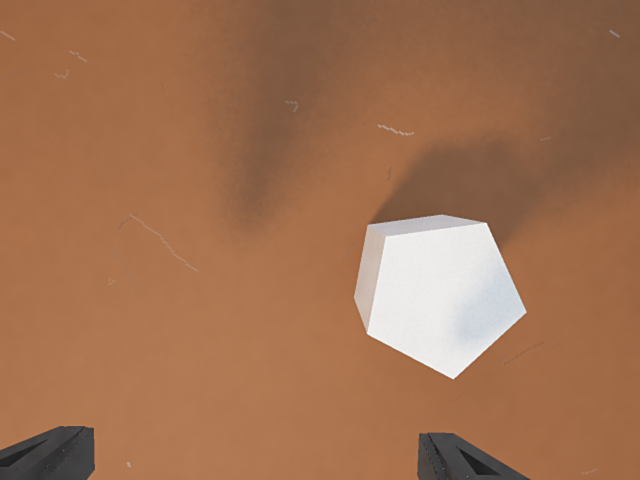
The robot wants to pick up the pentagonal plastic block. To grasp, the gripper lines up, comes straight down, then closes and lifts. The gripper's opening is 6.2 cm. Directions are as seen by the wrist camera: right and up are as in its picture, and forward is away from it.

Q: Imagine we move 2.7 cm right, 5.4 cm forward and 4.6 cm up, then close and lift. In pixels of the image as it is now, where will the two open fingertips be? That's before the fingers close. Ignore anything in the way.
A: (265, 220) and (472, 225)

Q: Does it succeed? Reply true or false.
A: false

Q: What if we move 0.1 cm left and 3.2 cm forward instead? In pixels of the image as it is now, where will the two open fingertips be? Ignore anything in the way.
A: (146, 396) and (389, 401)

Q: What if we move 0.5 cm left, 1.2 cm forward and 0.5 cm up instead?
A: (97, 402) and (385, 407)

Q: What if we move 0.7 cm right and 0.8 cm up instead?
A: (131, 406) and (453, 412)
